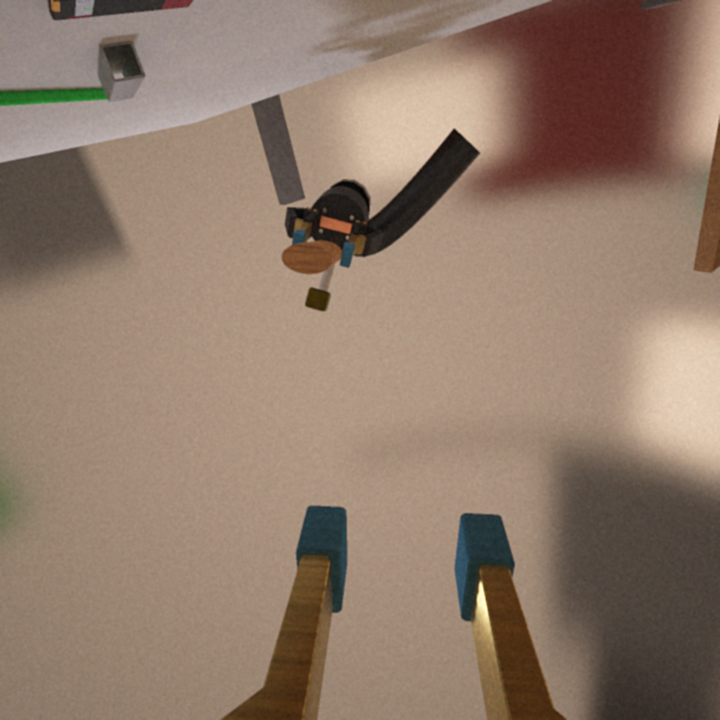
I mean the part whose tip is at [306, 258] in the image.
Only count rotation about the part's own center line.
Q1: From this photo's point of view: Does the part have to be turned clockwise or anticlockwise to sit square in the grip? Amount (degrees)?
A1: Clockwise, 9°
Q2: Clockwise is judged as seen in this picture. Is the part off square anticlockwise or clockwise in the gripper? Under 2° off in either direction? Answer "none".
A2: Anticlockwise
